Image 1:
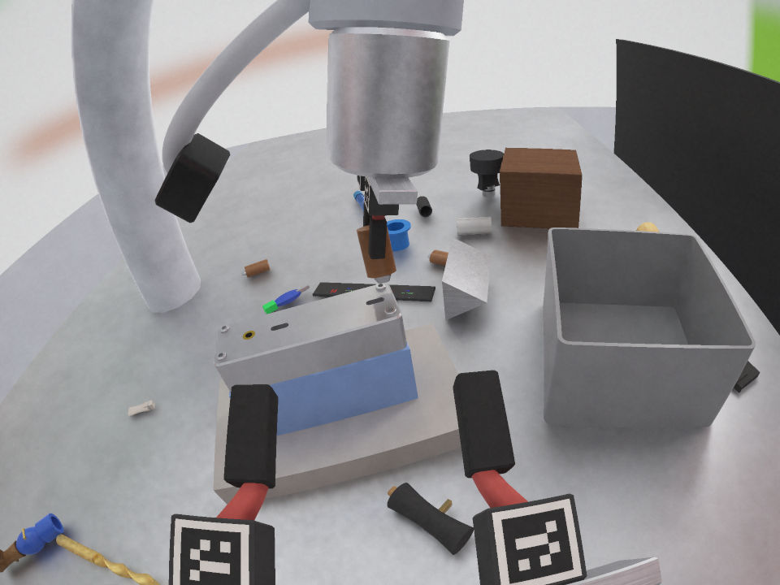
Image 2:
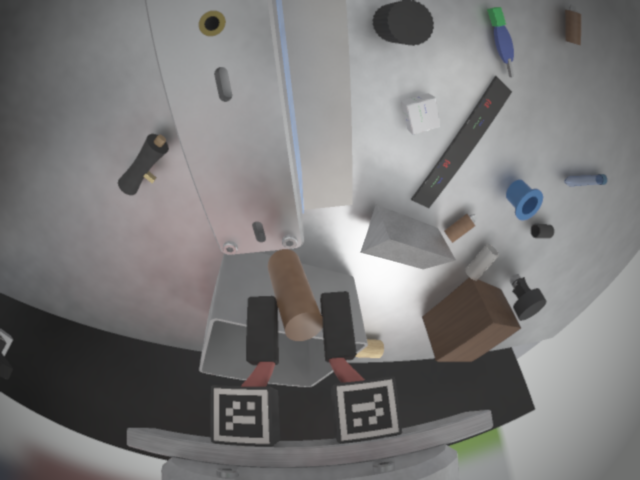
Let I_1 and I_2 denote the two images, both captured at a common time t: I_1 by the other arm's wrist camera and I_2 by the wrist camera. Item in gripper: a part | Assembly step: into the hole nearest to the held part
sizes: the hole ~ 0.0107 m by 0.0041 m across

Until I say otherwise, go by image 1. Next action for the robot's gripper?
Swing the part's tail end 14 deg towards the camera, pivoting on its leading end. Roll it 3 deg counterclockwise, as seen from its tail end. Move the part 7.0 mm left and 8.0 mm towards the camera. Then slide it straight in.
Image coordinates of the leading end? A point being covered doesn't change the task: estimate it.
(383,282)
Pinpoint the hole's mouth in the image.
(375,301)
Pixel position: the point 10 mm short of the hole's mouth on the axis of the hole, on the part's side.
(372,286)
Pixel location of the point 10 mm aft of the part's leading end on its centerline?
(380,265)
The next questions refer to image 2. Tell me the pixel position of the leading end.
(280,255)
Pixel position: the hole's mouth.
(259,232)
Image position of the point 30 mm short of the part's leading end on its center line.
(301,320)
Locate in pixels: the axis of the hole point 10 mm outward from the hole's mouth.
(256,250)
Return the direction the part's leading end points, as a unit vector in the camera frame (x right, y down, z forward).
[-0.30, -0.63, 0.72]
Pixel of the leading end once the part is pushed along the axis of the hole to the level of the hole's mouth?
(281,244)
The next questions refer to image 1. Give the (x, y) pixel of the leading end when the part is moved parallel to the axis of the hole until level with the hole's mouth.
(385,290)
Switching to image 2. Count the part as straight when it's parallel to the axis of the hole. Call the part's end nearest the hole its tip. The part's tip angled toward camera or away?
away
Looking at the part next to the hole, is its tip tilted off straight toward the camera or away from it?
Its tip is tilted off away from the camera.
